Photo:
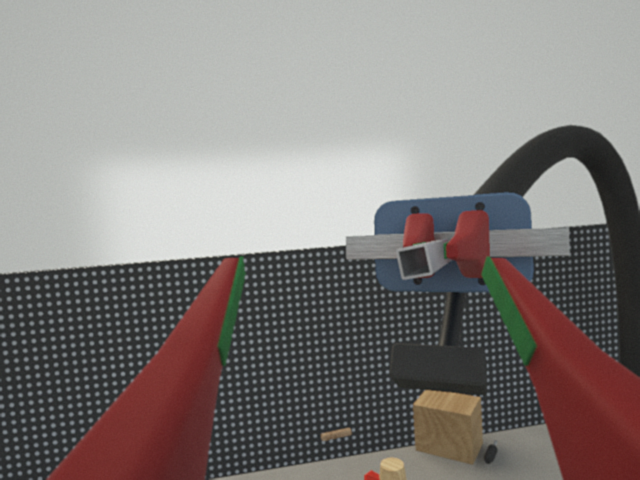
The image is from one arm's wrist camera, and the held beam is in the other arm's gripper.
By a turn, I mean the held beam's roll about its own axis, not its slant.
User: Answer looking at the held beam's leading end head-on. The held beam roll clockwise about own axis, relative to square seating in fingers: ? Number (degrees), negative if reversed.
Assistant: -10

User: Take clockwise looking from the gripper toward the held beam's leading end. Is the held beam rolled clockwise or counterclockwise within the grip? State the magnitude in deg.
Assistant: Clockwise, 10°

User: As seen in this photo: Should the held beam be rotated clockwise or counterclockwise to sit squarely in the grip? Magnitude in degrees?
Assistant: Clockwise, 10°
